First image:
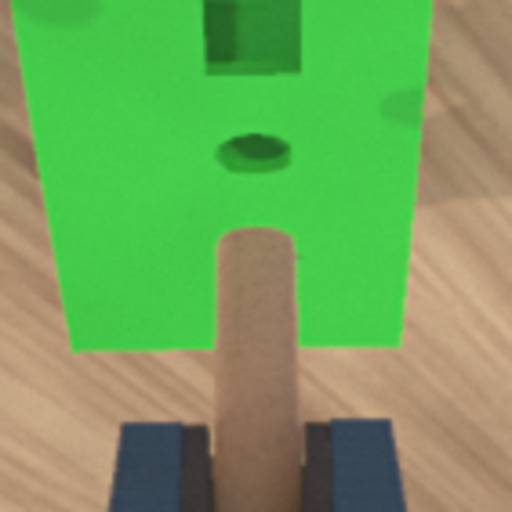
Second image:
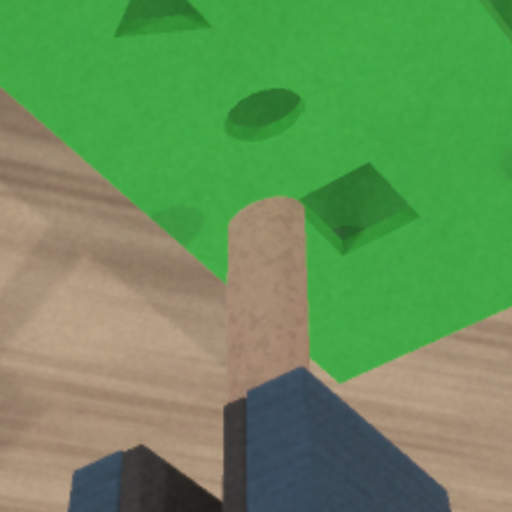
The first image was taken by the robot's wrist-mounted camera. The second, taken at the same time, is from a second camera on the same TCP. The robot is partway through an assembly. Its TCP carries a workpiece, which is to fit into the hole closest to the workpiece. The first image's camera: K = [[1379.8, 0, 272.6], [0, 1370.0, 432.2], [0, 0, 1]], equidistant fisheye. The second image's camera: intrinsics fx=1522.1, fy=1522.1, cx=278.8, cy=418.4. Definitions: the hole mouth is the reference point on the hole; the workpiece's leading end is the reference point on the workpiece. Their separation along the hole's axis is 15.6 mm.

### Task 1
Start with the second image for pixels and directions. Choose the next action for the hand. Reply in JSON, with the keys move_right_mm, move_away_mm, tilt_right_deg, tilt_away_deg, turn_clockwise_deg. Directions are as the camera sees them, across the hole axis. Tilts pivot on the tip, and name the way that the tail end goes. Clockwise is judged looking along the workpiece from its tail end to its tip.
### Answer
{"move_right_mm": -0.1, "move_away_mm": -0.1, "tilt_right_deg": 0, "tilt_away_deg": 0, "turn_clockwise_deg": 0}
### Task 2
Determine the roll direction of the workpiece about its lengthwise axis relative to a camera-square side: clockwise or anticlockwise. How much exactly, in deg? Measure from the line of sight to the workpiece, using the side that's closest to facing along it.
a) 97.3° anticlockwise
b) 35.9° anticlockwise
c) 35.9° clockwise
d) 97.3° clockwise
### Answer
b
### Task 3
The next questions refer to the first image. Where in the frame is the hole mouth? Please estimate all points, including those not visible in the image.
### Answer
[254, 155]
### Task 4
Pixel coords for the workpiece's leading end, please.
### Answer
[255, 244]
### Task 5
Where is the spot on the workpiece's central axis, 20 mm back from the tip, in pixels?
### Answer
[256, 380]
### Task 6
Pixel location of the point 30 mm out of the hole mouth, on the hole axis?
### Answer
[256, 340]
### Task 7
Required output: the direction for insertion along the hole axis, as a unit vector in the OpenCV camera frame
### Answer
[-0.01, -0.80, 0.60]
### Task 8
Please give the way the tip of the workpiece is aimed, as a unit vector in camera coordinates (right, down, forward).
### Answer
[-0.01, -0.80, 0.60]
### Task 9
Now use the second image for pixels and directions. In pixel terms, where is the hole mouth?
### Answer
[264, 116]
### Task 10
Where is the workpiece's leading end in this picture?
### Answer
[266, 221]
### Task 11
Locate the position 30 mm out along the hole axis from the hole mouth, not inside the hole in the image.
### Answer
[266, 327]
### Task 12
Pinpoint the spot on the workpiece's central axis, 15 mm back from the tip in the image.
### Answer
[267, 333]
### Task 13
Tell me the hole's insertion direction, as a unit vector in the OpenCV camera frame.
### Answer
[-0.01, -0.80, 0.60]
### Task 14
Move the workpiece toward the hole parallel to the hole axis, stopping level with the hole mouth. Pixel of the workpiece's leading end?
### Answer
[264, 117]
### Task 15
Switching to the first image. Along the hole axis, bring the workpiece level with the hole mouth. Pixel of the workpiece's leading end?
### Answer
[255, 154]
